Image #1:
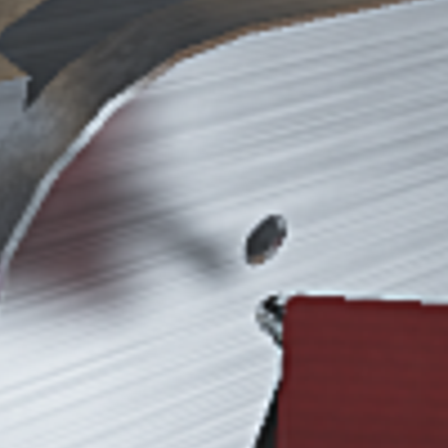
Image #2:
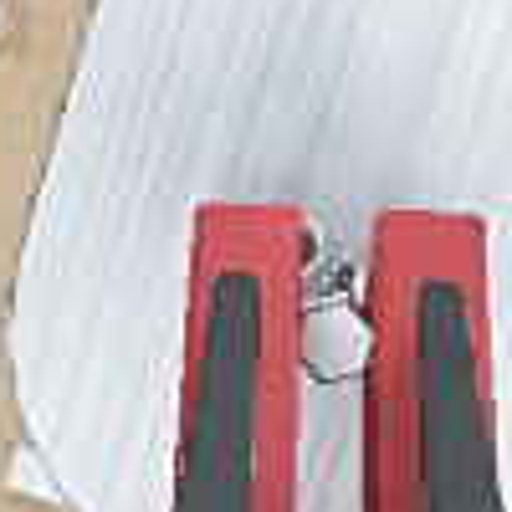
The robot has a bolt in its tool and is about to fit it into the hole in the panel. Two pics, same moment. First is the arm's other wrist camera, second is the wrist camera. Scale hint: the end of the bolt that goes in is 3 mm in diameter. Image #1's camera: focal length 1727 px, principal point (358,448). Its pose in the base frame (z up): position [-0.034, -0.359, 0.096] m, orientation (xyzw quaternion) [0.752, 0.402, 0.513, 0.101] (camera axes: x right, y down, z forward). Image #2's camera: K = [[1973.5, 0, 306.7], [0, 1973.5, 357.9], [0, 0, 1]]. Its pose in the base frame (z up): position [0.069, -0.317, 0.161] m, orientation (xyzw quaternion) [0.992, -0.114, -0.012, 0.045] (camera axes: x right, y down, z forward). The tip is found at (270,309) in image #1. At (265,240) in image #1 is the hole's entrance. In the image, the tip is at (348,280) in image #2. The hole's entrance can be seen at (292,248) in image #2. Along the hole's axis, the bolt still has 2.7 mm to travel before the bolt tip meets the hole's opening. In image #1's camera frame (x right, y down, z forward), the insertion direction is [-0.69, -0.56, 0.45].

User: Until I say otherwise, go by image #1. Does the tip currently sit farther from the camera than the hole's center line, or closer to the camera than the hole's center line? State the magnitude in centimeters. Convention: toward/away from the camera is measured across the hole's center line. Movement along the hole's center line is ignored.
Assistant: 0.20 cm farther
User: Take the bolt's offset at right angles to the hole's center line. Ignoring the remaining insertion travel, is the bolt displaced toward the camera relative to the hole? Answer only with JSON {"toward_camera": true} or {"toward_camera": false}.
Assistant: {"toward_camera": false}
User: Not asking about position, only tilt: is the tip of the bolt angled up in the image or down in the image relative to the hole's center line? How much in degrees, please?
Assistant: Hard to tell from this view: somewhere between 23° up and 8° down. A closer look or another angle would help.
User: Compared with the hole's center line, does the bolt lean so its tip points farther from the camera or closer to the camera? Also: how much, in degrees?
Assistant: Can't tell exactly from this view: somewhere between 19° closer and 11° farther. A closer look or another angle would help.
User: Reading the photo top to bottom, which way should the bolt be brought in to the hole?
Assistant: Toward the top
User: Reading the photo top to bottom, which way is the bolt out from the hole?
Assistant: Toward the bottom
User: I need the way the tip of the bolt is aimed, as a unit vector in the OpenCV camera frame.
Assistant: [-0.57, -0.61, 0.56]
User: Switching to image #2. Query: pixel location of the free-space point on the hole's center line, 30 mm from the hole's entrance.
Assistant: (280,269)
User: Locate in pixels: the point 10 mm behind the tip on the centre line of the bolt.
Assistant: (340,313)
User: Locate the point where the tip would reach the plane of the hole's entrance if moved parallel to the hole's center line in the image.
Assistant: (347,278)
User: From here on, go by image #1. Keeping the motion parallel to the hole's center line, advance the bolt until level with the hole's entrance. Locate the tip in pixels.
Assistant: (246,290)
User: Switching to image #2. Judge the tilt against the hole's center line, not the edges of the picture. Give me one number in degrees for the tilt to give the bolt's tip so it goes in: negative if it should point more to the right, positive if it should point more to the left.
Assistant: +3°
